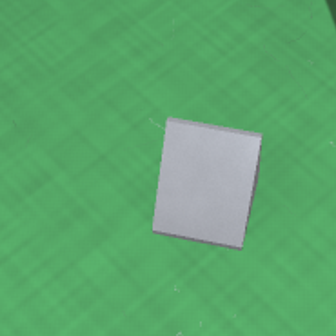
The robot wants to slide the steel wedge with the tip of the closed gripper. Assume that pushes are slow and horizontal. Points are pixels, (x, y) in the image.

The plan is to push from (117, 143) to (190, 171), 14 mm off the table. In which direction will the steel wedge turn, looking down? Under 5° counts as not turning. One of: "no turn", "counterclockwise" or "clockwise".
no turn

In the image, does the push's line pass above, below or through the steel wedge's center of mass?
Through it

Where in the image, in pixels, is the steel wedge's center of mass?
(208, 181)

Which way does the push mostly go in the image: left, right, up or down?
right
